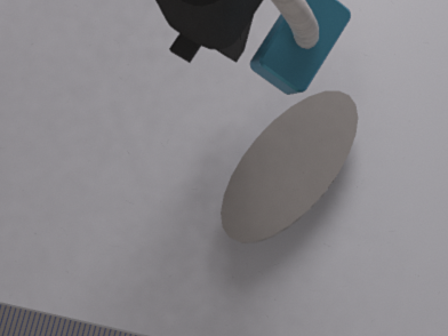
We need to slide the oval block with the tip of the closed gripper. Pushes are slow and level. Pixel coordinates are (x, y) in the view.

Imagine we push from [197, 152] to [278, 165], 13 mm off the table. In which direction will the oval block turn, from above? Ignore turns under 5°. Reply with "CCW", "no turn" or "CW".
no turn
